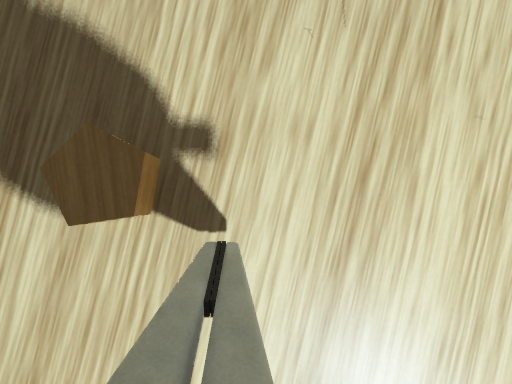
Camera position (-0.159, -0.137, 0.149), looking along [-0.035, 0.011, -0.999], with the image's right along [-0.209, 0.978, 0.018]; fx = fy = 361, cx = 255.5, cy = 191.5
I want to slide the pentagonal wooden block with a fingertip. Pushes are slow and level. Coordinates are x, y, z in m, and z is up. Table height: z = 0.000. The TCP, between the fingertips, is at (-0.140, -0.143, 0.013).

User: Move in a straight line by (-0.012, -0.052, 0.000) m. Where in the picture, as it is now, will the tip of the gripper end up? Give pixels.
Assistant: (92, 186)

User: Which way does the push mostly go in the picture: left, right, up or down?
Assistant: left

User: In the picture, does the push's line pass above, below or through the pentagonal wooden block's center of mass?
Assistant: Below it

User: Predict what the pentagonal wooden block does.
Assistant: It slides, and turns clockwise by about 40° (seen from above).

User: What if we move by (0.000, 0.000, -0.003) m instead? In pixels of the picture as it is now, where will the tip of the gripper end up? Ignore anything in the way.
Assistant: (222, 246)

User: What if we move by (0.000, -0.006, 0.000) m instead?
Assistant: (207, 244)

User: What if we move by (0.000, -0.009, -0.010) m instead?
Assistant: (200, 239)
